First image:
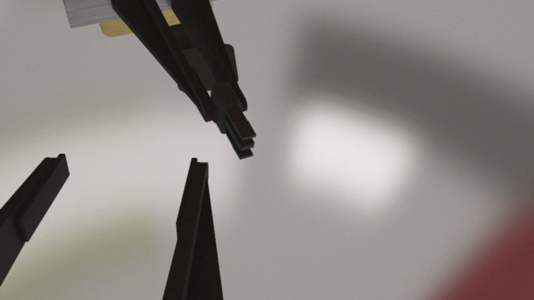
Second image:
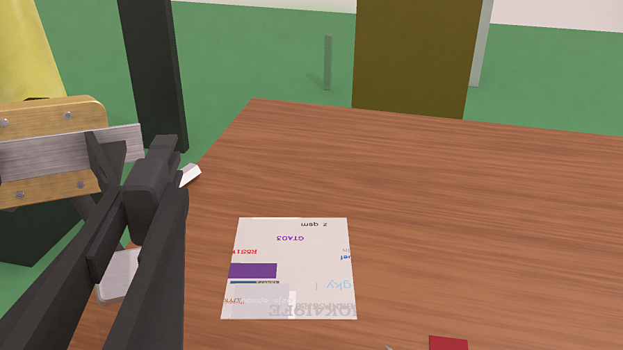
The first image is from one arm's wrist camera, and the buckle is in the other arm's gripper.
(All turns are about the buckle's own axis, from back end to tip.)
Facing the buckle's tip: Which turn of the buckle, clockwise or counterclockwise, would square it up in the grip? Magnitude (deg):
3° counterclockwise
